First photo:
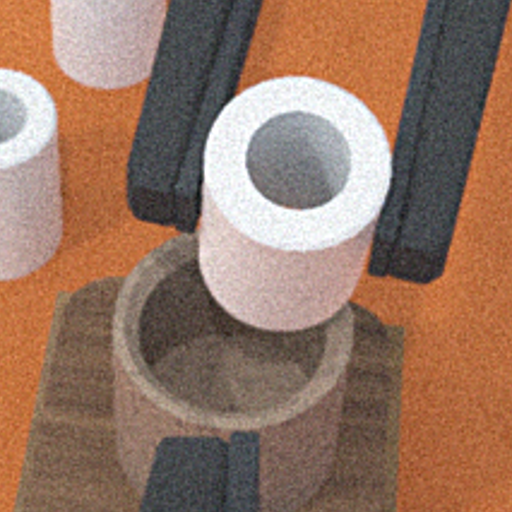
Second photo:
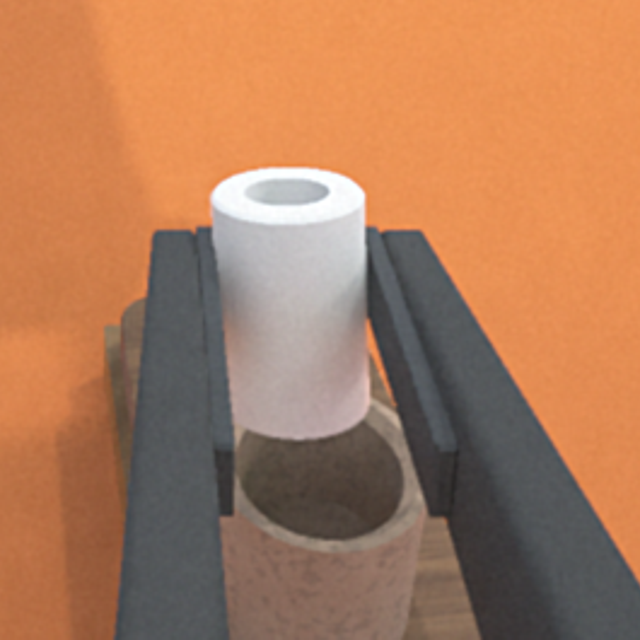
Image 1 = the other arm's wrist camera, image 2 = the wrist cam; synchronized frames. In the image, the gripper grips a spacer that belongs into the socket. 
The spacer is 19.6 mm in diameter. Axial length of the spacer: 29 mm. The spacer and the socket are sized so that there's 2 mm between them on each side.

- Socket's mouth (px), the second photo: [319, 459]
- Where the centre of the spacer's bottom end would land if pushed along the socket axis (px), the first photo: [275, 315]
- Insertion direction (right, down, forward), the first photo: [-0.06, 0.67, 0.74]
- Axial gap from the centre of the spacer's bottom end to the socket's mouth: 13.6 mm

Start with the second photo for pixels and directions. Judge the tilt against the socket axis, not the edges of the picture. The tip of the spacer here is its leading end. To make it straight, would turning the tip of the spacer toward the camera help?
No

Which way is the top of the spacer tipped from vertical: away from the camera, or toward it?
away

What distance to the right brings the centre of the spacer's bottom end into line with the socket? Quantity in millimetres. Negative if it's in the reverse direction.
4.2

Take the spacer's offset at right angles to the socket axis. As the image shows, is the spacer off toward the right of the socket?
No
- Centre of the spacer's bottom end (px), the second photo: [294, 398]
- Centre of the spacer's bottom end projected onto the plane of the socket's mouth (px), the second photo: [287, 472]
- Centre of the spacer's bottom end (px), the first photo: [281, 251]
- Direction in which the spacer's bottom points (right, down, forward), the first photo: [-0.06, 0.44, 0.90]

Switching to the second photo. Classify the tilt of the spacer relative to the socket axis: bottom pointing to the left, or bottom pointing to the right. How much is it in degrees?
7° right

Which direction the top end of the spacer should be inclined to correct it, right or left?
It should be inclined to the right.
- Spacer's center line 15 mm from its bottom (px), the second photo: [290, 291]
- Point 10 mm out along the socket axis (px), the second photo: [325, 405]

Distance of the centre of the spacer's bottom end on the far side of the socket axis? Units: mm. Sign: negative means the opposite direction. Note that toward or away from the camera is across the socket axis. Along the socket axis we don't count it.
-3.3
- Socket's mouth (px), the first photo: [233, 322]
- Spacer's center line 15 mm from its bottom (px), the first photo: [289, 206]
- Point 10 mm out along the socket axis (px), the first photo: [236, 276]

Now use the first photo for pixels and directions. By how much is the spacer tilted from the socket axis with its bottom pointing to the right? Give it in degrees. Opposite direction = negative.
-1
